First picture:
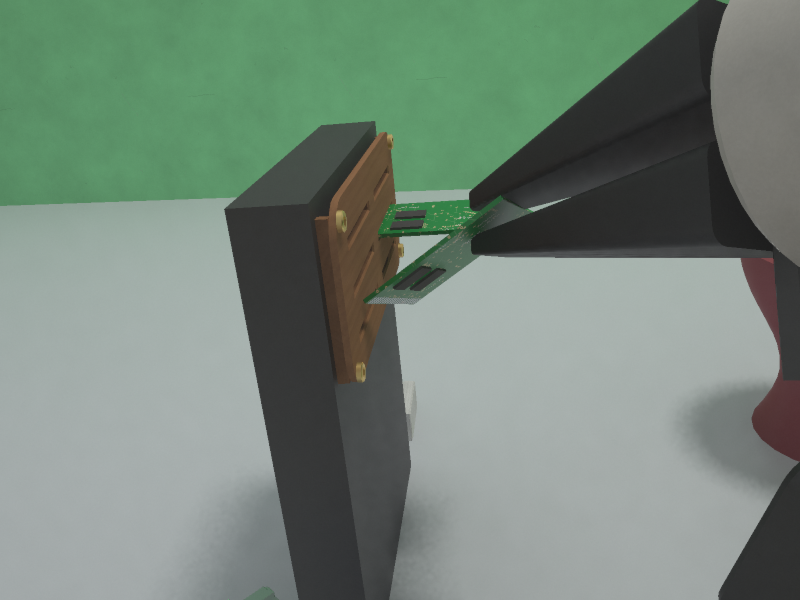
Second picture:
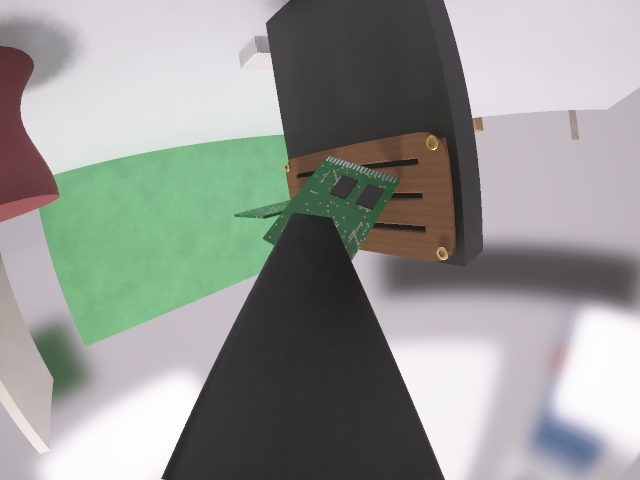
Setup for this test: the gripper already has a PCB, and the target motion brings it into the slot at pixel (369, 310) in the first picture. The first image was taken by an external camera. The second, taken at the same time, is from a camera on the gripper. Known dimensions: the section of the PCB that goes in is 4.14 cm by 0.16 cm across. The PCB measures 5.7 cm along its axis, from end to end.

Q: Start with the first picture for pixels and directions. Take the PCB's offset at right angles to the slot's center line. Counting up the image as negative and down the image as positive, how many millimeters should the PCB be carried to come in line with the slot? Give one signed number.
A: +2.6 mm

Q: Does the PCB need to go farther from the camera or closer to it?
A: Closer to the camera, by 7.0 mm.

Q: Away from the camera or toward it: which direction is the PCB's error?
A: Away from the camera.

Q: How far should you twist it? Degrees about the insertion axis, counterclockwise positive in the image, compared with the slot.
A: +29

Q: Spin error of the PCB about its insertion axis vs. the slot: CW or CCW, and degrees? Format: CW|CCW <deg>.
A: CW 29

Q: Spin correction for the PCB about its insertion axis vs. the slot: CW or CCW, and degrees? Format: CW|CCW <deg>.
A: CCW 29

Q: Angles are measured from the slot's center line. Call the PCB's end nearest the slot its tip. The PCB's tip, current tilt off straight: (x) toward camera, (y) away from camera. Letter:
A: y

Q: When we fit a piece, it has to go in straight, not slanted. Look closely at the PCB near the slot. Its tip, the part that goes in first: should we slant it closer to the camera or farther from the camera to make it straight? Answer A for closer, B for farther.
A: A

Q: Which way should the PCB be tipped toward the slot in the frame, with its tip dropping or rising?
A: rising
